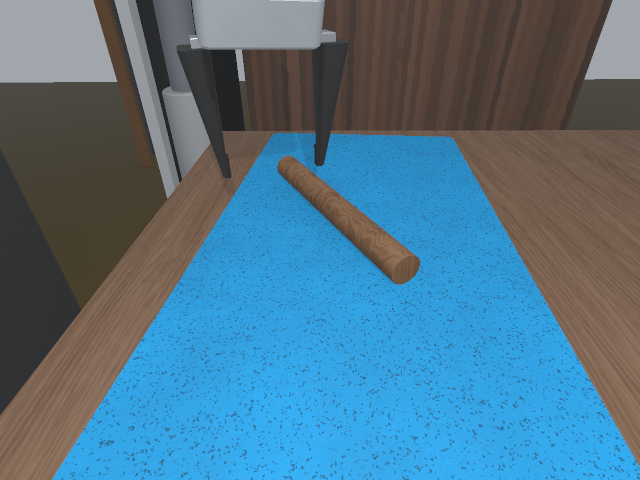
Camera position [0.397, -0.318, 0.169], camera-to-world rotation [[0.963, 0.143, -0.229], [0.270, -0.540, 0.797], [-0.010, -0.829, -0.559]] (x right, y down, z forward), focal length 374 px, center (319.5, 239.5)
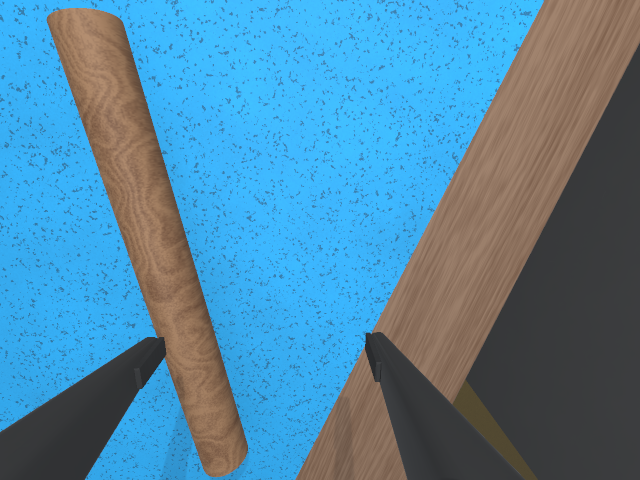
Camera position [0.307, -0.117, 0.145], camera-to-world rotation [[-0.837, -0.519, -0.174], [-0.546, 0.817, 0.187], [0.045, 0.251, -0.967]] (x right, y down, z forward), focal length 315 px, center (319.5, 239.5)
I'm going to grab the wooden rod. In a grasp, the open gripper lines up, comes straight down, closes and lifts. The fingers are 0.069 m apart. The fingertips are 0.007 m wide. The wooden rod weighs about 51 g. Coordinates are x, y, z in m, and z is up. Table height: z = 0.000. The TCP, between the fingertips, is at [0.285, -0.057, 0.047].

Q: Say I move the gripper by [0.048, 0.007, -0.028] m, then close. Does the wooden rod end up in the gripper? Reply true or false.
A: false

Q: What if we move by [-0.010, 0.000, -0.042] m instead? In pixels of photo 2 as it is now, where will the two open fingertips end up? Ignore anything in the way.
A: [222, 304] and [365, 301]

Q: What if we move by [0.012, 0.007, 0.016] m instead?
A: [94, 375] and [329, 369]

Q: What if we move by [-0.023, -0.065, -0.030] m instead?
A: [320, 208] and [484, 207]
